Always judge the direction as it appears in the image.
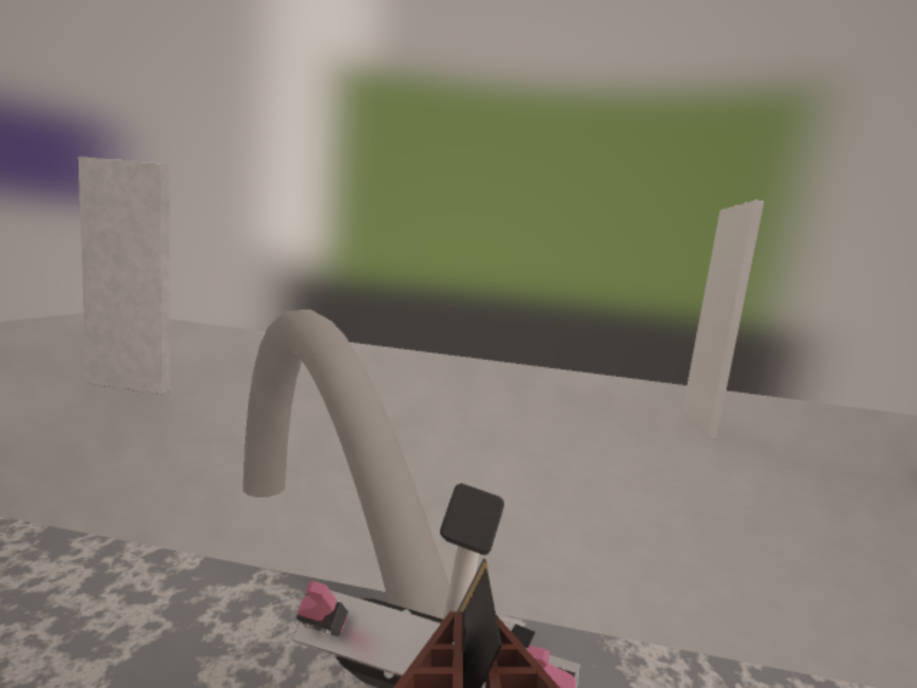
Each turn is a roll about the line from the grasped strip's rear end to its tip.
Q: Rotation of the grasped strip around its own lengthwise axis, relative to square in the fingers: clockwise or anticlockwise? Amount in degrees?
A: 28° clockwise
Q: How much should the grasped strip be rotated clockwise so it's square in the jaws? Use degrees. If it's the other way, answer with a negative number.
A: -28
